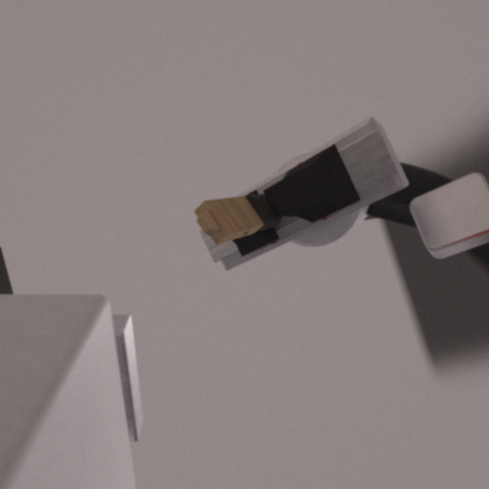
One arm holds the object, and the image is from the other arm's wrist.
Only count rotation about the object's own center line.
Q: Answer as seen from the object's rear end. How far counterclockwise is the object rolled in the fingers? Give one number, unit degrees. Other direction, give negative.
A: -11
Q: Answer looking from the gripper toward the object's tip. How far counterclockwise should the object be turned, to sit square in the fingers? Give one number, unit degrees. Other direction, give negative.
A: 11
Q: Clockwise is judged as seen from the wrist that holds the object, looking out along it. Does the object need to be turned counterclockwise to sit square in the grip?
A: Yes
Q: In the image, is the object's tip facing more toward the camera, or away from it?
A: Toward
